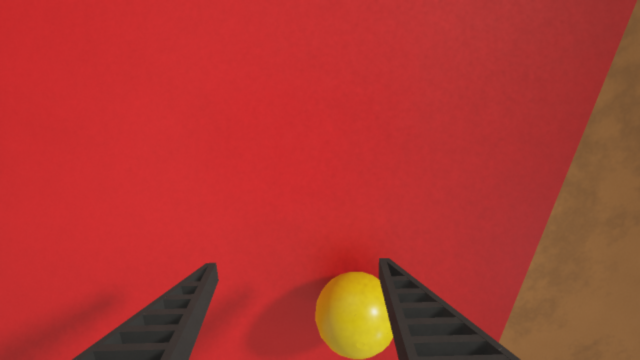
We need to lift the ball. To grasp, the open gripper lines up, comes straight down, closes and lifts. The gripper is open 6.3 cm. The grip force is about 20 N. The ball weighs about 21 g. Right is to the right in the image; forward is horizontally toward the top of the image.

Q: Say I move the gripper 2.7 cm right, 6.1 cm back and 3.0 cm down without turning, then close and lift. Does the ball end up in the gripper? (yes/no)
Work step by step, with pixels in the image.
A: Open fingertips: (294, 337) and (415, 334)
Their height above the table: 1.6 cm
Way in: clear.
The fingers overlap it by 1.9 cm from their tips.
They meet a corner or a slope.
That's too steep for friction to hold.
Answer: no

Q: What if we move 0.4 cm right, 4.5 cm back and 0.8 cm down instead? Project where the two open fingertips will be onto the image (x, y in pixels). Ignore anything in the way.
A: (240, 346) and (380, 342)

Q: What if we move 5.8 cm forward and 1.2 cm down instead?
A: (211, 118) and (382, 113)
